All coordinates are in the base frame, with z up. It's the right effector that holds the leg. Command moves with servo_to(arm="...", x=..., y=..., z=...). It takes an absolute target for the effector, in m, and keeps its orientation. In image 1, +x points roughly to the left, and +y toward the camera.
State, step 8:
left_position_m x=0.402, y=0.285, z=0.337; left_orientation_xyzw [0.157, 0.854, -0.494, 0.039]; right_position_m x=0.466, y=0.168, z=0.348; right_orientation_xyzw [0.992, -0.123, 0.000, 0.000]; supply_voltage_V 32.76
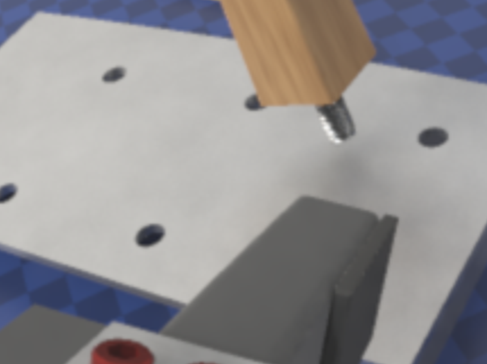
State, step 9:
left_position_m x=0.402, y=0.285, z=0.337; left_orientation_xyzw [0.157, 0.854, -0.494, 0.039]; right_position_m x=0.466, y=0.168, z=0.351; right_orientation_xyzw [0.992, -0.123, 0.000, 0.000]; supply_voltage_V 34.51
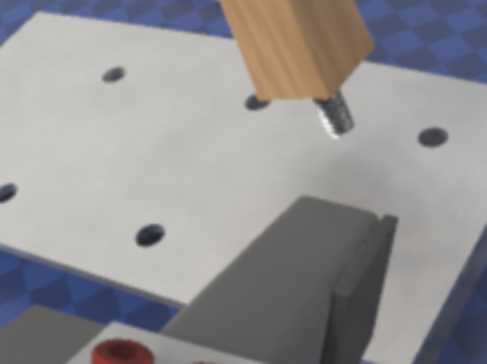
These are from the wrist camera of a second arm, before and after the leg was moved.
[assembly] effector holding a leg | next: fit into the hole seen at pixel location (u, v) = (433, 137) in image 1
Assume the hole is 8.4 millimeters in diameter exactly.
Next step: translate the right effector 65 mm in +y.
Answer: servo_to(arm="right", x=0.466, y=0.233, z=0.351)
